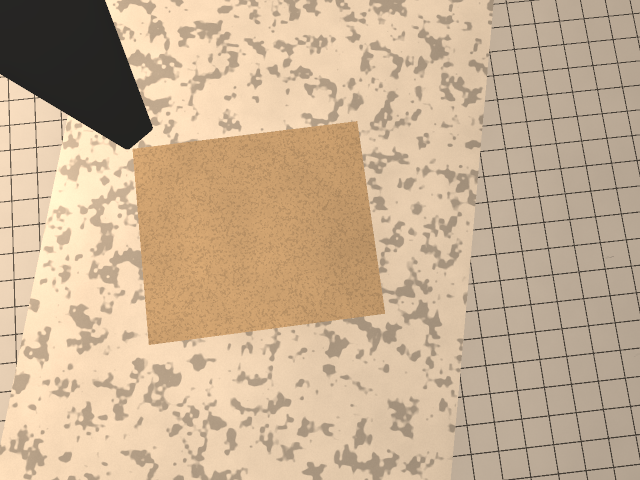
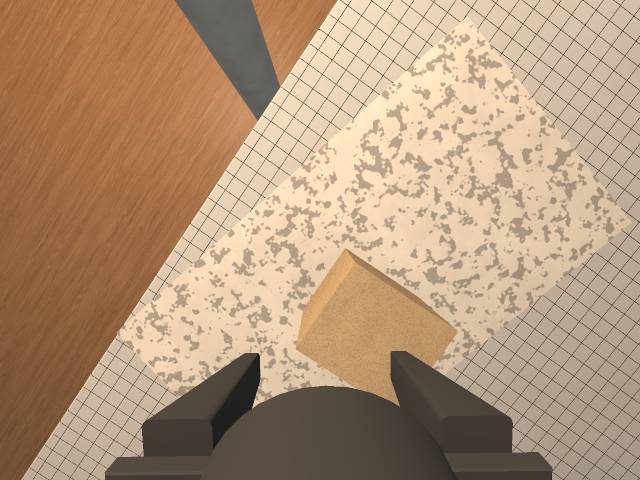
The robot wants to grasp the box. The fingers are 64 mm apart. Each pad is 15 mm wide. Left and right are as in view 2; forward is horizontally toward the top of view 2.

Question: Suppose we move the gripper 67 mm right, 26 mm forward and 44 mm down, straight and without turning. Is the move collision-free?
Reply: Yes.

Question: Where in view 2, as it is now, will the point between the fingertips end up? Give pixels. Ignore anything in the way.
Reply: (431, 291)
